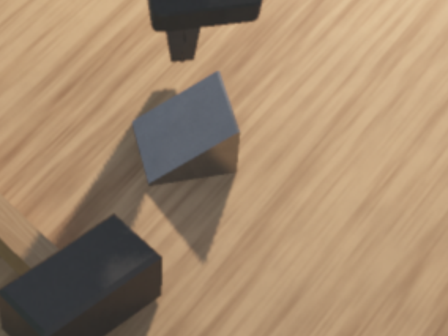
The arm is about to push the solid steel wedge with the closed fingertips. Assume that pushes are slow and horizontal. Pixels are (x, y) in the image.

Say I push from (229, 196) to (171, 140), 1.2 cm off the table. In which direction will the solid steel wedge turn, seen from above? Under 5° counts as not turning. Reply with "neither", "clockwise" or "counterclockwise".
clockwise
